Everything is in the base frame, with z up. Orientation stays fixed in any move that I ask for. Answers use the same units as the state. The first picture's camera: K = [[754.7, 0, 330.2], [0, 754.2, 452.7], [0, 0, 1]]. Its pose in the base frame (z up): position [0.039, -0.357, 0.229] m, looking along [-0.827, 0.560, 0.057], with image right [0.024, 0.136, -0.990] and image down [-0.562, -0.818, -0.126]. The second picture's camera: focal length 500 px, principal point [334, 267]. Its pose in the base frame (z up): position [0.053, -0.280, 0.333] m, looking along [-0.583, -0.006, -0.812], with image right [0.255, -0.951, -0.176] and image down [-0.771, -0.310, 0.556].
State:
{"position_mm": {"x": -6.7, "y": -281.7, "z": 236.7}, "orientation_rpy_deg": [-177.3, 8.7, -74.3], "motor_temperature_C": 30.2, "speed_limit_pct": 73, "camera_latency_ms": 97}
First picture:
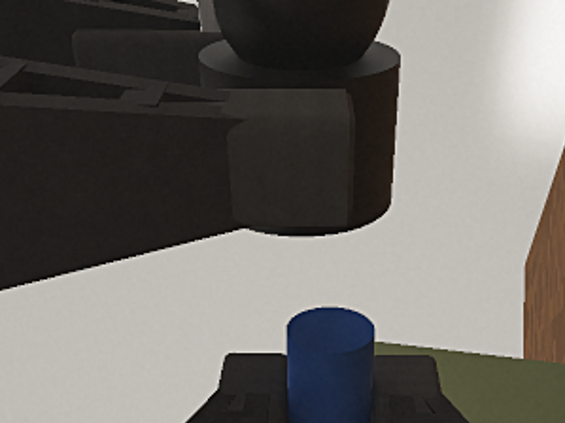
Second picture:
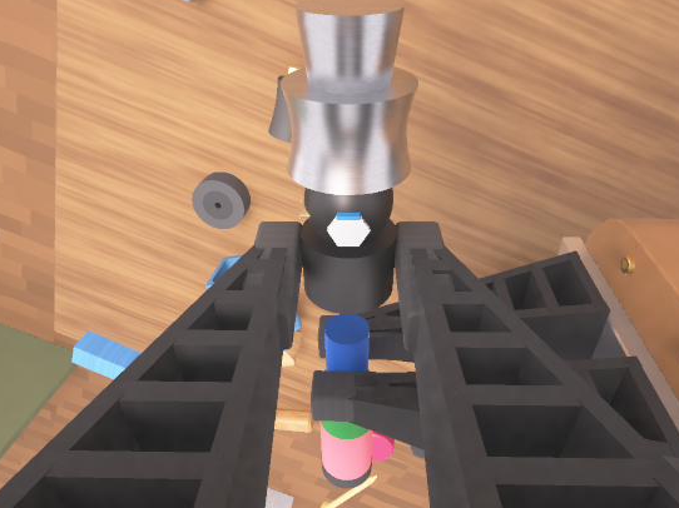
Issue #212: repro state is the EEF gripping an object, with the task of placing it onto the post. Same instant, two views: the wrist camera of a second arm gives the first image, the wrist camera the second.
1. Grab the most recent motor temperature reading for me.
30.2 C
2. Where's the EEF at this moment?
{"x": -6.7, "y": -281.7, "z": 236.7}
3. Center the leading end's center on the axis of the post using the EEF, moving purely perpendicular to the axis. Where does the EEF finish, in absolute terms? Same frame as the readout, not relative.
{"x": -6.8, "y": -280.9, "z": 233.3}
